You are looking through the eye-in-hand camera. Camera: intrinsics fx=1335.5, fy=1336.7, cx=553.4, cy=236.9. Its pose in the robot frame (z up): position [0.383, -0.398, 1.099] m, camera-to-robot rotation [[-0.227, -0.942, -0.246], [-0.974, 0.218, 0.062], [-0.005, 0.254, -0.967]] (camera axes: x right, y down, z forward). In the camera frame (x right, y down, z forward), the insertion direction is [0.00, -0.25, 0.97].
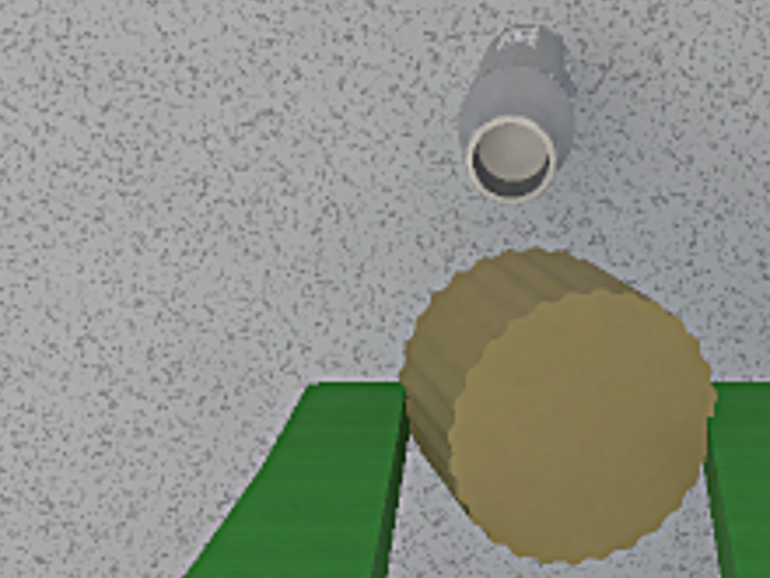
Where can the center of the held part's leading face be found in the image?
(524, 372)

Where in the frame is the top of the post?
(510, 160)

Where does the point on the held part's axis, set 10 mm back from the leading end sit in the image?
(574, 417)

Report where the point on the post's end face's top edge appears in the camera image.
(510, 114)

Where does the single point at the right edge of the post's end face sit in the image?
(557, 160)

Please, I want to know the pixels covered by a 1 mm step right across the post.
7.3

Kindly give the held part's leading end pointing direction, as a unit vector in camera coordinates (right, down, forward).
[-0.36, -0.21, 0.91]

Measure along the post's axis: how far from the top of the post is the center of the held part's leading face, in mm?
Unclear when looking along the axis: roughly 81 to 101 mm. A look from the side would help.

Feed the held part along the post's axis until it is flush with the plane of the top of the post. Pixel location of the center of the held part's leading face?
(540, 148)

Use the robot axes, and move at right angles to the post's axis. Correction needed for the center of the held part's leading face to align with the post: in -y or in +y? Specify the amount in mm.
+y, 4.4 mm

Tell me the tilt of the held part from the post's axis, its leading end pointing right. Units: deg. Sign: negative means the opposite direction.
-21

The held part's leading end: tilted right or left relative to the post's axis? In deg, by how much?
left, 21°

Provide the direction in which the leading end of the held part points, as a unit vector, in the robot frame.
[0.06, 0.36, -0.93]

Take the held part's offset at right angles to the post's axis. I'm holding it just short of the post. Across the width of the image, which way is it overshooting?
To the right.

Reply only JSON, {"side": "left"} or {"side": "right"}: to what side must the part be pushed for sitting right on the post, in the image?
{"side": "left"}

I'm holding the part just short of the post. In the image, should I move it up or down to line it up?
down

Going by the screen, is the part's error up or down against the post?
The error is up on the screen.

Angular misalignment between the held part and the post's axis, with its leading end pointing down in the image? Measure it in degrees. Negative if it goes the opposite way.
+1

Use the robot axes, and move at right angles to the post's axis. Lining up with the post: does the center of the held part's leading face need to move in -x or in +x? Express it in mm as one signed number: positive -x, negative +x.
+0.8

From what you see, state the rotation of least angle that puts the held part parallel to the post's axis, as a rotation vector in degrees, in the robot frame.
[-21, 3, 0]

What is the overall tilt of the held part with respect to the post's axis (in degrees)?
21°
